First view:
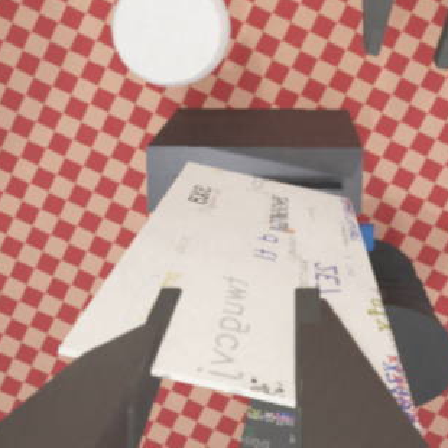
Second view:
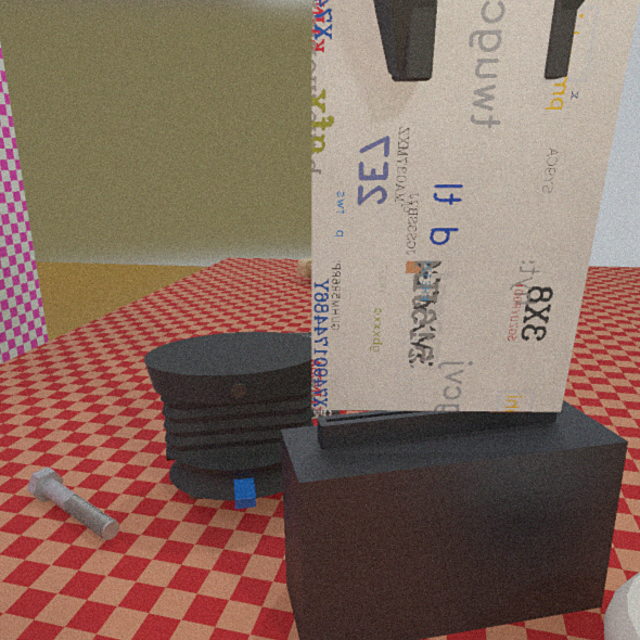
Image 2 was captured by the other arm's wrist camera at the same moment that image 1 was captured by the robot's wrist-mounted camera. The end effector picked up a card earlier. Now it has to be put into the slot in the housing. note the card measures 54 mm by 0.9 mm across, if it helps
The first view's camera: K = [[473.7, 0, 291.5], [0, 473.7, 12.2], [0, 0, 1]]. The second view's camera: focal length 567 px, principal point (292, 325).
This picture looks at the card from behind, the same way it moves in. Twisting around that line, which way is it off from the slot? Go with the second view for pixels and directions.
Clockwise.
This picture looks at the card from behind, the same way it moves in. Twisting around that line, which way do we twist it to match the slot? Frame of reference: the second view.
Counterclockwise.
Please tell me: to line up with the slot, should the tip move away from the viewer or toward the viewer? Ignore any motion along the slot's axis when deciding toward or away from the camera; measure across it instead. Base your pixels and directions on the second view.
away
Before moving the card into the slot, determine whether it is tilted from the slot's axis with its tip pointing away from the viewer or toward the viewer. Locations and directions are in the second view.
away
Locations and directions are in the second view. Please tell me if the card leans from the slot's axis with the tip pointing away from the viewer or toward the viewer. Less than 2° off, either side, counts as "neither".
away
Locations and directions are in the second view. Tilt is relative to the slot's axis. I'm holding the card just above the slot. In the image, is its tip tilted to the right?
No
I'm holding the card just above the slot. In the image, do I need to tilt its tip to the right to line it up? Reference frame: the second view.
Yes
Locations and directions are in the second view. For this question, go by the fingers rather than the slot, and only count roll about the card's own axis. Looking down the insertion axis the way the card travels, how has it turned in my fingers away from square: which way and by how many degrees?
Clockwise, 13 degrees
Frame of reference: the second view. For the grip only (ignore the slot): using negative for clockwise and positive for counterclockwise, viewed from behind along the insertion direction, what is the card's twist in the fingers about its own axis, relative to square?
-13°
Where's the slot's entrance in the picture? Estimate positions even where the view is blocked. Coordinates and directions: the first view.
(256, 196)
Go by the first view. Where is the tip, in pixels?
(268, 181)
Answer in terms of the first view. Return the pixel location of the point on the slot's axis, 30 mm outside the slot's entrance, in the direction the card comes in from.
(247, 249)
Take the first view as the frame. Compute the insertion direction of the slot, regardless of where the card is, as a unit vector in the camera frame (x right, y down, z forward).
[0.00, -0.09, 1.00]
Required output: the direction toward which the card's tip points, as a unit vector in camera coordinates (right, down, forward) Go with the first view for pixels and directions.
[0.00, 0.00, 1.00]
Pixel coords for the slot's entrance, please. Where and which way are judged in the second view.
(440, 408)
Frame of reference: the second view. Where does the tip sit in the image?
(434, 410)
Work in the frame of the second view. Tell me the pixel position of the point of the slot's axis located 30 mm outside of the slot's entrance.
(446, 282)
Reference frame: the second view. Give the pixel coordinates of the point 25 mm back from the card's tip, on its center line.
(444, 303)
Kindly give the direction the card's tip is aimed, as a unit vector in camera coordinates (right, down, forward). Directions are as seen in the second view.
[0.01, 0.93, 0.38]
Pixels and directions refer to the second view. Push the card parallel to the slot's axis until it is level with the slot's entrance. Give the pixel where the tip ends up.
(434, 422)
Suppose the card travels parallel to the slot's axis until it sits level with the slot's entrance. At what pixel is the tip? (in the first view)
(269, 177)
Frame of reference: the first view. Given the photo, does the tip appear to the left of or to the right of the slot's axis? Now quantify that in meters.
0.0035 m right
